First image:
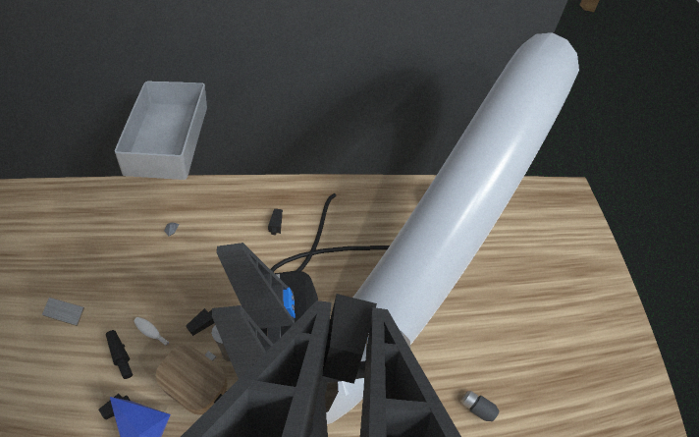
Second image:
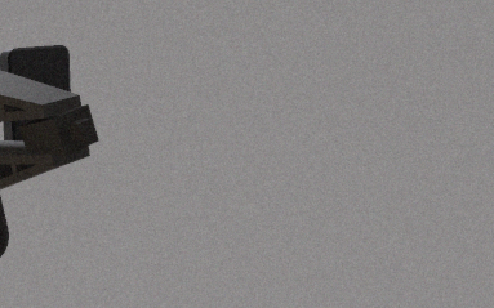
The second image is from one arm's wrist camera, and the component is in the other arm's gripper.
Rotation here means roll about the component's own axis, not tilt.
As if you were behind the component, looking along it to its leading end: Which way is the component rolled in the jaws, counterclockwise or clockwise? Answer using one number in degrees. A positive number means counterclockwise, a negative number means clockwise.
-7
